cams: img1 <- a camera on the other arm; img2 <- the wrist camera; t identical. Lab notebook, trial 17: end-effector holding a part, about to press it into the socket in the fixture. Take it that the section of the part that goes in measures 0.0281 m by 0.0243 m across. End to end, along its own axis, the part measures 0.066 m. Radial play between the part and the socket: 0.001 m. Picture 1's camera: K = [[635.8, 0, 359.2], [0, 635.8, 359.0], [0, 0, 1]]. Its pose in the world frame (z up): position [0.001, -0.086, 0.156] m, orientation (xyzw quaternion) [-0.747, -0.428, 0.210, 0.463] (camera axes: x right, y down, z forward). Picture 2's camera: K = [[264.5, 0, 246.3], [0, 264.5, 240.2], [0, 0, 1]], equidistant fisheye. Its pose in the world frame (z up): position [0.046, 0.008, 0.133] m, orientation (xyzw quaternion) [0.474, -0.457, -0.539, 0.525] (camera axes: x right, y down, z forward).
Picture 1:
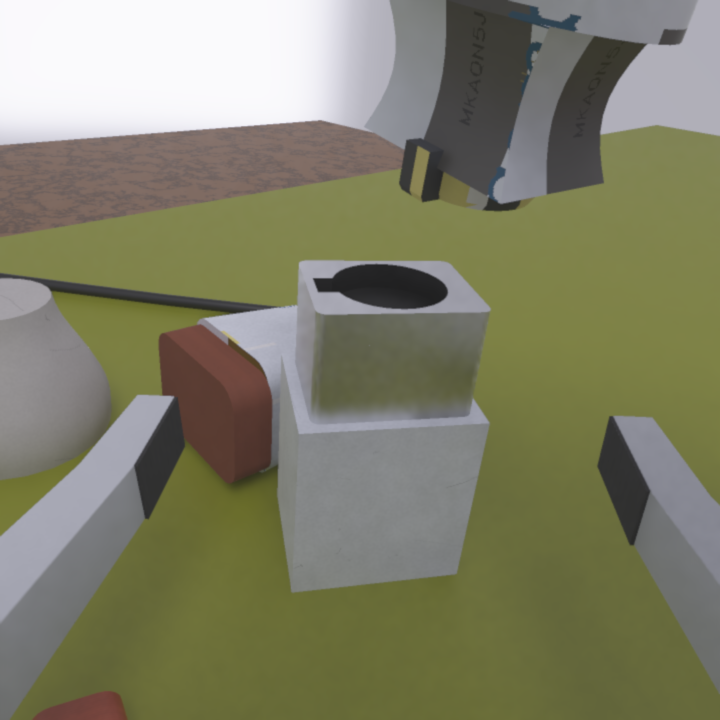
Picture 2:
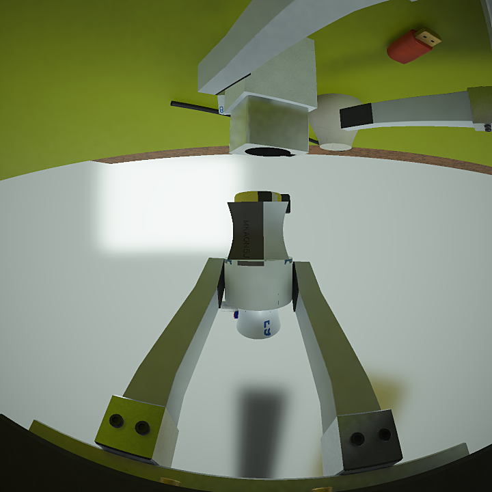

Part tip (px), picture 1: (472, 185)
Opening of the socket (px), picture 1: (390, 284)
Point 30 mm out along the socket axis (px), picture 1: (405, 147)
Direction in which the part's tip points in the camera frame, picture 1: [-0.13, 0.79, 0.60]
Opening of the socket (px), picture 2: (267, 152)
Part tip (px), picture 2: (258, 195)
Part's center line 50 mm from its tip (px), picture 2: (258, 293)
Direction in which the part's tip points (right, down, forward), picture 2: [-0.01, -1.00, 0.01]
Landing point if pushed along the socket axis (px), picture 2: (259, 146)
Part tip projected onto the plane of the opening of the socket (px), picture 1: (451, 306)

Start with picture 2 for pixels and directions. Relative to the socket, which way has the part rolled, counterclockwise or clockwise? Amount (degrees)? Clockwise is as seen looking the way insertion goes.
Counterclockwise, 24 deg

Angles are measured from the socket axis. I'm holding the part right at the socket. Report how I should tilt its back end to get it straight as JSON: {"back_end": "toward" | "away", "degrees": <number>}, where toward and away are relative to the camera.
{"back_end": "away", "degrees": 8}

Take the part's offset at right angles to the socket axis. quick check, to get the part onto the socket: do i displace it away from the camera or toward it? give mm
away from the camera, 15.4 mm

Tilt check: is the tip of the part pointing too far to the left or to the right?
left

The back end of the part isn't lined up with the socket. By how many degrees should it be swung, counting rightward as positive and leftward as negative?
-3°

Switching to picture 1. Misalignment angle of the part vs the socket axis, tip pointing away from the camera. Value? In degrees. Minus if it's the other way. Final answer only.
7

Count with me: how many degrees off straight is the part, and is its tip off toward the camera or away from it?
7 degrees, away from the camera.
